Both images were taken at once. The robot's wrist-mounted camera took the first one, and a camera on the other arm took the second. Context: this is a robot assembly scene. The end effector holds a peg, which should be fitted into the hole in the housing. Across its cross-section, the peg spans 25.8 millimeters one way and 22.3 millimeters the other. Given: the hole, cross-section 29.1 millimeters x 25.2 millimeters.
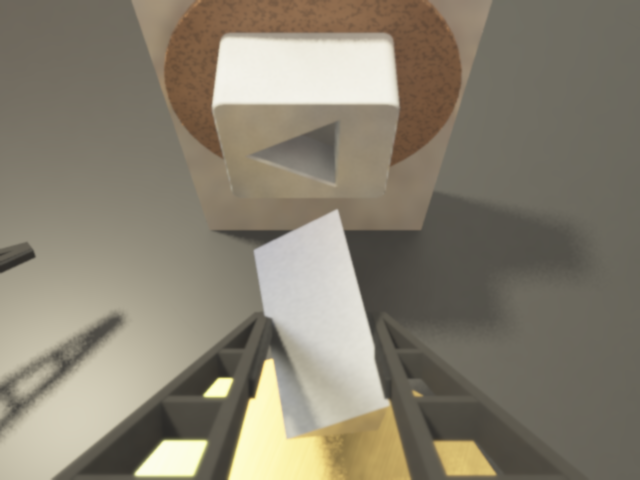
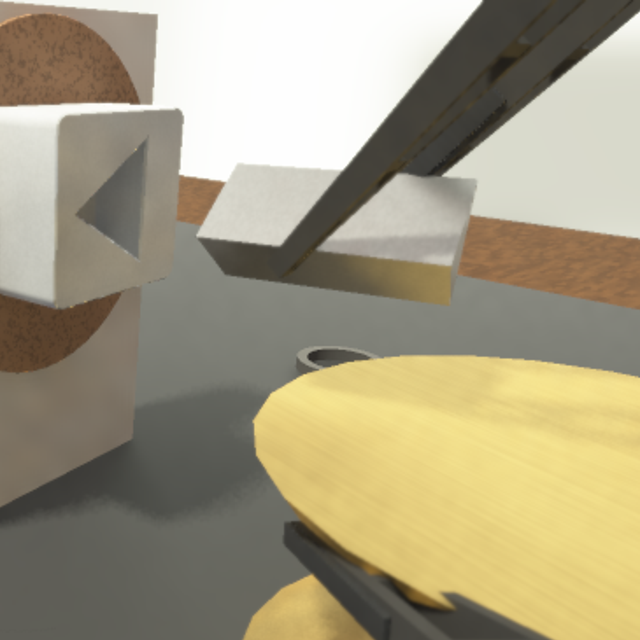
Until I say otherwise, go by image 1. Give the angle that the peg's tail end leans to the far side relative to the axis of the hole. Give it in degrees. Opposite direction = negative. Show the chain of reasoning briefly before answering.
If it were straight, the peg would be seen about 61° from end-on
It's seen about 61° from end-on
Its tail end leans 61 - 61 = 0°
Answer: 0

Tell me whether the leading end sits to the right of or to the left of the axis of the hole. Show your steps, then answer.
Leading end at [309, 240], hole at [307, 156]
Gap along the axis ≈ 27.0 mm
Pushed straight in, it lands at [309, 159]
Its miss has a component of 2.7 px right
Scale that way ≈ 3.45 px/mm
Offset = 2.7 / 3.45 = 0.8 mm
Answer: right

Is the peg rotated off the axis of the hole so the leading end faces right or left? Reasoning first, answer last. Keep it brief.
Leading end at [309, 240]
30 mm back along its center line: [333, 346]
If it were straight, that would be at [307, 348]
The difference has a component of 25.3 px right
At about 4.15 px/mm, that's 25.3 / 4.15 = 6.1 mm
Its tail end leans asin(6.1 / 30) = 12° that way, so its leading end points left
Answer: left

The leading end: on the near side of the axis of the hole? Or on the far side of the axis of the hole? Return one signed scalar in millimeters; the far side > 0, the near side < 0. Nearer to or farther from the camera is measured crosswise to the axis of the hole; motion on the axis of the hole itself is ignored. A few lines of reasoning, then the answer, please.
Image 1: leading end at [309, 240], hole at [307, 156]
Image 2: leading end at [220, 225], hole at [122, 205]
Let g be the gap along the axis, d the offset away from image 1's camera, and s the offset to the right in image 1
s ≈ 0.8 mm
In image 1 it looks 22.1 mm out along the axis: 0.79 g + 0.61 d = 22.1
In image 2 it looks 1.1 mm across the axis (down is positive): 0.99 d - 0.17 s = 1.1
Solving: g = 27.0 mm, d = 1.2 mm
Answer: 1.2
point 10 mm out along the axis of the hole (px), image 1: [306, 185]
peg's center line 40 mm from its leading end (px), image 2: [411, 246]
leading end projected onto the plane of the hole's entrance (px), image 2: [124, 210]

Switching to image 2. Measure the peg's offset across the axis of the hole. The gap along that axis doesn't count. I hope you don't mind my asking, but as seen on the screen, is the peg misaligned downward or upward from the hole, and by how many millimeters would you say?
Downward, 1.1 mm

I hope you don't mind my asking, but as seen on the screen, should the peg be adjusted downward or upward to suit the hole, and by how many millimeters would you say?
Upward, 1.1 mm
